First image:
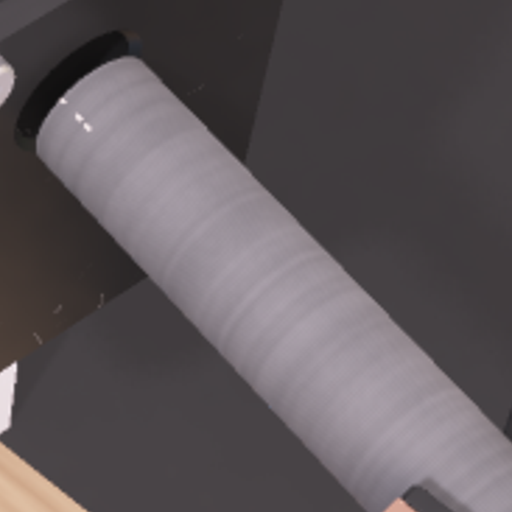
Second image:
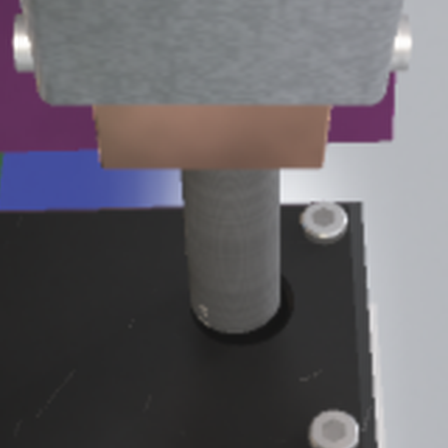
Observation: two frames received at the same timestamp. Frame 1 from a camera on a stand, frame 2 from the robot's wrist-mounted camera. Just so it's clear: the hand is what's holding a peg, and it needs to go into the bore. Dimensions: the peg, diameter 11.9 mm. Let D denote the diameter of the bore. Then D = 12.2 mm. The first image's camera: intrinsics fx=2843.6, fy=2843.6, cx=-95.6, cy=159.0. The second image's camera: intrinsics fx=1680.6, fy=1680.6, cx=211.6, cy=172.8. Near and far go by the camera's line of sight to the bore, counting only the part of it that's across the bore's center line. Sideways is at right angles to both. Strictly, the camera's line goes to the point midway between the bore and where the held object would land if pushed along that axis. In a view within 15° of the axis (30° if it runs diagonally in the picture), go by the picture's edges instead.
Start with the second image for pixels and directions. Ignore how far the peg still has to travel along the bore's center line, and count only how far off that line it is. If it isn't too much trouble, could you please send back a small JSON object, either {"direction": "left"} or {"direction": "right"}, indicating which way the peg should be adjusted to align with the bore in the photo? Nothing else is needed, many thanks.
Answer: {"direction": "right"}

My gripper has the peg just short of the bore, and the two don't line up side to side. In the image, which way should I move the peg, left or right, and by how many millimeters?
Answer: Right, 0.8 mm
